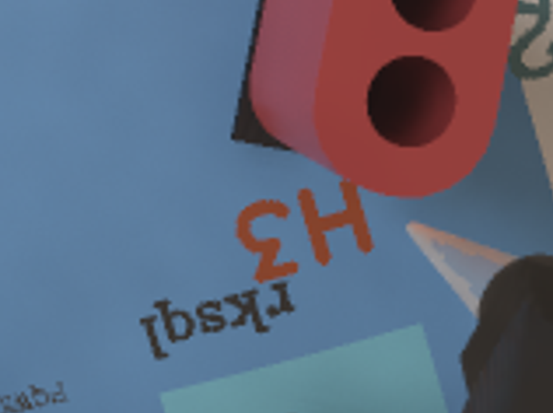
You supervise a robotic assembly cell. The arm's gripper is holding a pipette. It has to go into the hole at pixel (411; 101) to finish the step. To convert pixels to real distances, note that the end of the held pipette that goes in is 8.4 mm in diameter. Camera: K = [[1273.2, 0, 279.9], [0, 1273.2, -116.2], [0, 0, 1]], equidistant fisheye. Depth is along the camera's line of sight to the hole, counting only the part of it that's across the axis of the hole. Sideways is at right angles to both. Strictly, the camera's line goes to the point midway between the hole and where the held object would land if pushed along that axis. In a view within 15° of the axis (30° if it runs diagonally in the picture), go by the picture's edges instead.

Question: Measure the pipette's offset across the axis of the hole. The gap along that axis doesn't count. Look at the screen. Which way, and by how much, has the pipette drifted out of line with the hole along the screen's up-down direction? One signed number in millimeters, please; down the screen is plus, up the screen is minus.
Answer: +14.7 mm
